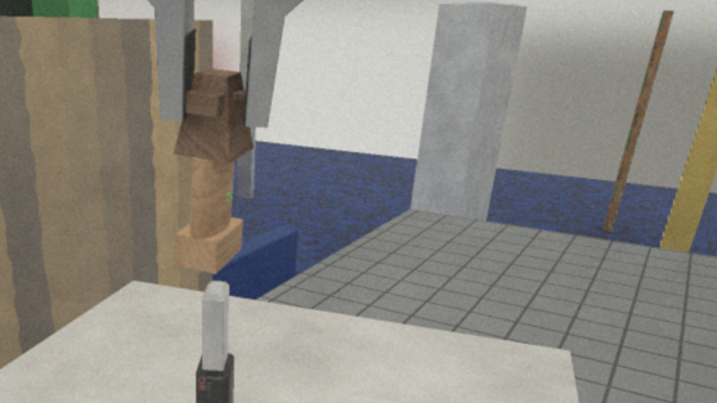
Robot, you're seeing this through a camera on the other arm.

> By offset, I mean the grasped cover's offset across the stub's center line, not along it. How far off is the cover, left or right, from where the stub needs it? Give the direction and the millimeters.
2.6 mm left
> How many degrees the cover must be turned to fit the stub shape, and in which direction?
15° counterclockwise
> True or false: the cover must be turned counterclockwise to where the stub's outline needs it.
True
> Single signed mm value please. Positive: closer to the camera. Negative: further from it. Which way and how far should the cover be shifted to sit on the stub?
-31.7
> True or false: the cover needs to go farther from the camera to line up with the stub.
True
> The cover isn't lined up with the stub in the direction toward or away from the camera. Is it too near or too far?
Too near
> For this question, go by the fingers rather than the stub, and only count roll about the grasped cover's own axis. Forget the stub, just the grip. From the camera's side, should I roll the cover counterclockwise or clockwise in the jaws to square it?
counterclockwise
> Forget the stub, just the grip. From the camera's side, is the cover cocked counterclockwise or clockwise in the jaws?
clockwise
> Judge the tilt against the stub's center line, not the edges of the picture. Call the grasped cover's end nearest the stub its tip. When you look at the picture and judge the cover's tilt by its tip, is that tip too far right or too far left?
The tip is too far left.
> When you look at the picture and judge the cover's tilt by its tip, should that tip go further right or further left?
The tip should go further right.
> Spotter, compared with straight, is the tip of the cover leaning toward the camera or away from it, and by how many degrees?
Away from the camera, 5°
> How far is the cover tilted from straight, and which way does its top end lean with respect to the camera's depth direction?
5 degrees, top end toward the camera
